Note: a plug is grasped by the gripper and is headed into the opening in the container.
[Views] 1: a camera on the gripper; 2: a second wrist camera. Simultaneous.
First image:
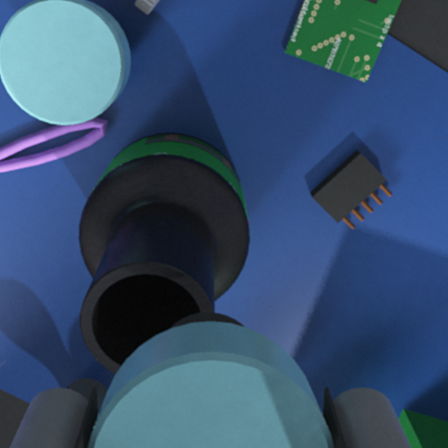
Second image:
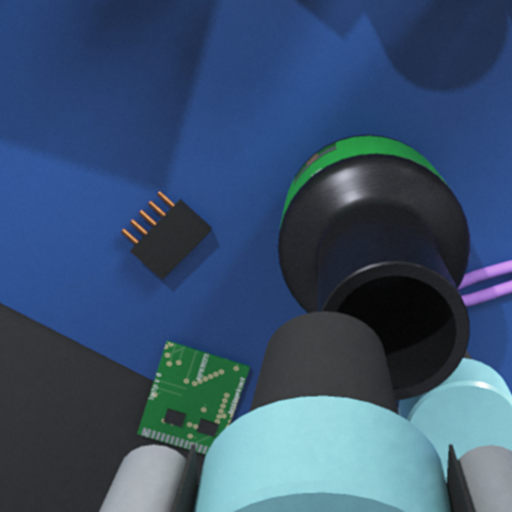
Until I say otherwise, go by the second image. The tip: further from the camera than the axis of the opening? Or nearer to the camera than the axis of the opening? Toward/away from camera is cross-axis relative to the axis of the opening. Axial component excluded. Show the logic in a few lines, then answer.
The second image: tip at [324, 359], opening at [393, 333]
The first image: tip at [208, 363], opening at [147, 324]
Let g be the gap along the axis, d the offset away from the second image's camera, and s the offset to the right in the second image
s ≈ -15.6 mm
In the second image it looks 2.1 mm out along the axis: 0.46 g + 0.88 d + 0.1 s = 2.1
In the first image it looks 6.3 mm out along the axis: 0.52 g - 0.81 d + 0.28 s = 6.3
Solving: g = 14.9 mm, d = -3.6 mm
=> Nearer

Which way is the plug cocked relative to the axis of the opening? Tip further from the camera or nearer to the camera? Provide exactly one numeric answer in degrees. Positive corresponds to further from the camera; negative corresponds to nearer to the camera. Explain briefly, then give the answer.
Tip at [324, 359]
30 mm back along its center line: [322, 483]
If it were straight, that would be at [325, 452]
The difference has a component of 33.6 px further from the camera
At about 5.23 px/mm, that's 33.6 / 5.23 = 6.4 mm
Its rear end leans asin(6.4 / 30) = 12° that way, so its tip points nearer to the camera
=> -12

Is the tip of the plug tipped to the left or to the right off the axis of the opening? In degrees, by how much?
Right, 2 degrees
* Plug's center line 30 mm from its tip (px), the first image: [209, 427]
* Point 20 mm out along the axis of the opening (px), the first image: [137, 371]
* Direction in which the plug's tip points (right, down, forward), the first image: [-0.01, -0.06, 1.00]
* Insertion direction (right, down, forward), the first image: [0.00, -0.27, 0.96]
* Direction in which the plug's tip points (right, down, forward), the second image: [0.01, -0.47, 0.88]
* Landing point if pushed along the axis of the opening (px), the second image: [324, 327]
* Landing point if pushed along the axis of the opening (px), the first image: [208, 330]
